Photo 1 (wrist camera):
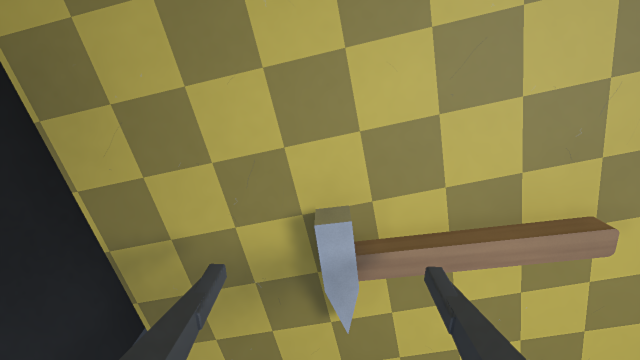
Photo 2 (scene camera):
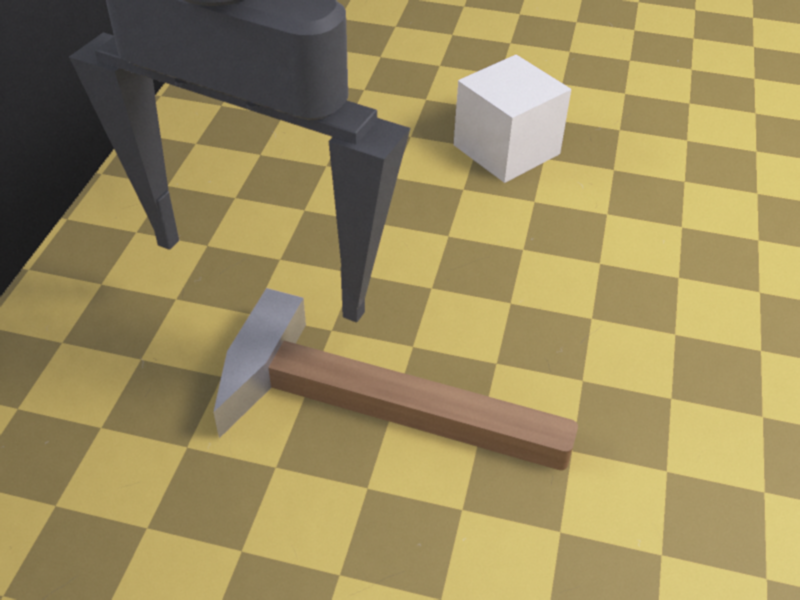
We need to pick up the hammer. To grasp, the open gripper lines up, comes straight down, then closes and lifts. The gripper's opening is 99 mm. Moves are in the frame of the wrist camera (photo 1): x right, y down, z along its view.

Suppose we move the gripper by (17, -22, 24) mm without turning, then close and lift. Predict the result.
It's held firmly, and lifts cleanly.

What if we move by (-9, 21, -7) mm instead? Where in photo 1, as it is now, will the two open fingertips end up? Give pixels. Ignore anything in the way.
(204, 318) and (411, 322)

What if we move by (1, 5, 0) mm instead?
(228, 281) and (426, 284)

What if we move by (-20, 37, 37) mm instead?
(212, 312) and (370, 314)

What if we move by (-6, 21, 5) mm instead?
(218, 309) and (410, 312)

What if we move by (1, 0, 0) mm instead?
(228, 270) and (426, 273)

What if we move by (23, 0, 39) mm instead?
(281, 252) and (438, 254)
